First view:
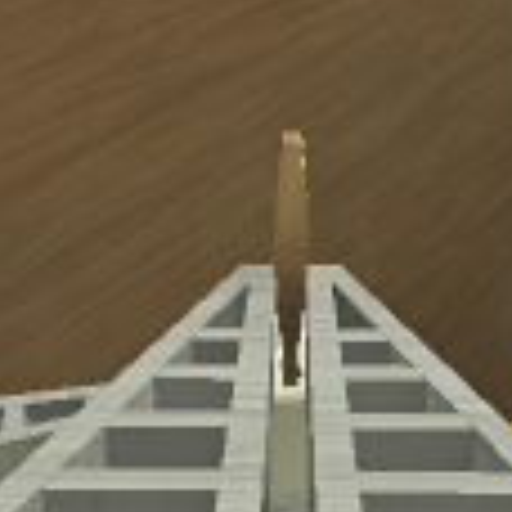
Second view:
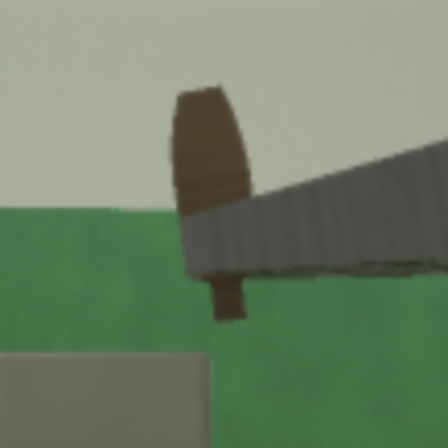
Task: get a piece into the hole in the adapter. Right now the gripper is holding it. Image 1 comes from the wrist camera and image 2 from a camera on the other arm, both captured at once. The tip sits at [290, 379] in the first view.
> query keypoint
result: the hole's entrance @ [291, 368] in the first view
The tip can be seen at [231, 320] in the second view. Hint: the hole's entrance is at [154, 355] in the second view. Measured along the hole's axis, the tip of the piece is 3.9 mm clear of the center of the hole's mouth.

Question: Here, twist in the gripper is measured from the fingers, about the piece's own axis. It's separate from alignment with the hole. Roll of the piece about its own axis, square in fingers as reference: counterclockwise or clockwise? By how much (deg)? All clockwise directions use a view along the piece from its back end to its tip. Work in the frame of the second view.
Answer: Hard to tell from this view: probably between 15° clockwise and 19° counterclockwise. I'd look again from closer, or from another side.
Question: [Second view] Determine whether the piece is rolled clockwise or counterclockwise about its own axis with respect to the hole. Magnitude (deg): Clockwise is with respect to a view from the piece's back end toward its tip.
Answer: Hard to tell from this view: somewhere between 18° clockwise and 16° counterclockwise. A closer look or another angle would help.
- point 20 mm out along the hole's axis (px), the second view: [153, 183]
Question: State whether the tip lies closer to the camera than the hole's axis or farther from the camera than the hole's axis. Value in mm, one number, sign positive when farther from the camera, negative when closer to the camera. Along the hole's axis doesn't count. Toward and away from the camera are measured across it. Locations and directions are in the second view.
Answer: -1.1
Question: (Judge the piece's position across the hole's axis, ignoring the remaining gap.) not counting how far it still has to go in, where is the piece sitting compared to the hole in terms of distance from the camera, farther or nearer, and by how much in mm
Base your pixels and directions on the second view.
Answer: nearer, 1.1 mm
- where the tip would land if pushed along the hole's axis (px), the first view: [289, 410]
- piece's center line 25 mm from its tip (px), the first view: [292, 154]
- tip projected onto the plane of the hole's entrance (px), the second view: [231, 354]
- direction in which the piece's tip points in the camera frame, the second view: [0.12, 0.99, -0.10]
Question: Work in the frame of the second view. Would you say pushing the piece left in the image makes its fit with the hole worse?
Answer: No
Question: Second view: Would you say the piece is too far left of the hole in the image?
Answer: No
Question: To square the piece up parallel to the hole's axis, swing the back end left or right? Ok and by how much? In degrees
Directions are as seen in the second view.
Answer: right, 7°
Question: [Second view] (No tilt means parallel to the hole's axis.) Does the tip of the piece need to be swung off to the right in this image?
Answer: No.
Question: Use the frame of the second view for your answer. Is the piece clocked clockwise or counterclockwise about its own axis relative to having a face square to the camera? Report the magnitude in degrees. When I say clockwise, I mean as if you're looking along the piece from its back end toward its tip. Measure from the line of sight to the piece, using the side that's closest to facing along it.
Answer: Can't tell exactly from this view: probably between 41° clockwise and 20° counterclockwise. I'd look again from closer, or from another side.
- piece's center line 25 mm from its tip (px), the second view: [202, 106]
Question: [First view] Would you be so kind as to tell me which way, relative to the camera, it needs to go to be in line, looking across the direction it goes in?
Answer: Away from the camera
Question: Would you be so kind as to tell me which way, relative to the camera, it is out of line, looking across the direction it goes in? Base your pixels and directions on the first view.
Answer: Toward the camera
